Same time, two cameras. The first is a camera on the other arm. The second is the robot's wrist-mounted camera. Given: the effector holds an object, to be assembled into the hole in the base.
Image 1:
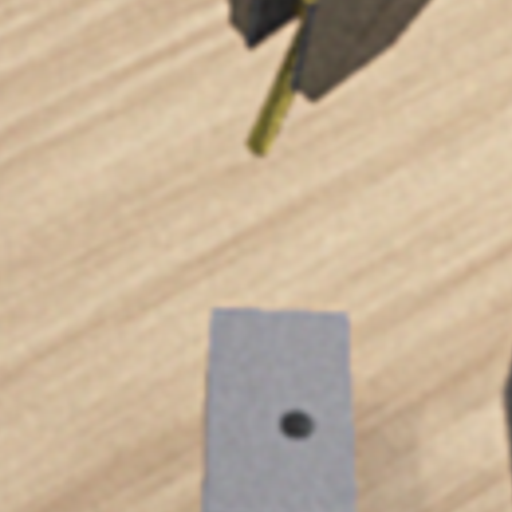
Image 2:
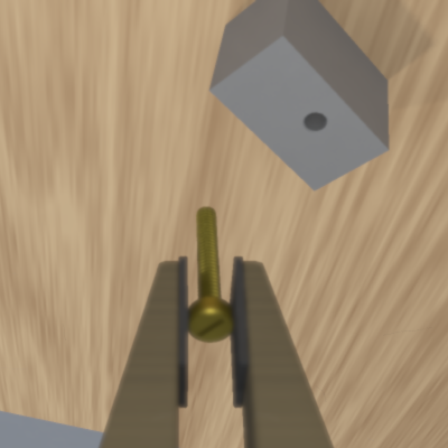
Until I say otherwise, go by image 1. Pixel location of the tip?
(257, 147)

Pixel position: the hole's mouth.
(297, 424)

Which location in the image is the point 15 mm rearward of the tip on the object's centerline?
(289, 78)

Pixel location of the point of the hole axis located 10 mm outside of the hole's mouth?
(302, 386)

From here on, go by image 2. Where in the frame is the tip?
(206, 213)

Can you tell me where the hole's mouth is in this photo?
(315, 122)

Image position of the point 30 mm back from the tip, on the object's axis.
(210, 322)

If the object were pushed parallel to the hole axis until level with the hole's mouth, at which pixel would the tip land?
(233, 87)

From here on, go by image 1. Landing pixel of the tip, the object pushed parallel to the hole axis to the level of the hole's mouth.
(241, 322)

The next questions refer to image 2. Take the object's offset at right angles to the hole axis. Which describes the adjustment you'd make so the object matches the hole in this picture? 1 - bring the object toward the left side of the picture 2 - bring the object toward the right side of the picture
2

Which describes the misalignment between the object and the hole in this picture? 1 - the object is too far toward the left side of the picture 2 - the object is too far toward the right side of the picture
1

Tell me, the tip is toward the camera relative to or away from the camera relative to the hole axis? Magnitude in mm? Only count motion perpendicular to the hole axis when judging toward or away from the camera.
Toward, 7 mm

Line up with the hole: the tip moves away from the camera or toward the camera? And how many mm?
Away, 7 mm

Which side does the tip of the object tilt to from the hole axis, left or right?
Left

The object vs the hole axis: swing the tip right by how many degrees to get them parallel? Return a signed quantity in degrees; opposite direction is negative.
9

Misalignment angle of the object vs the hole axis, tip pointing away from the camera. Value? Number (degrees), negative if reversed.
10
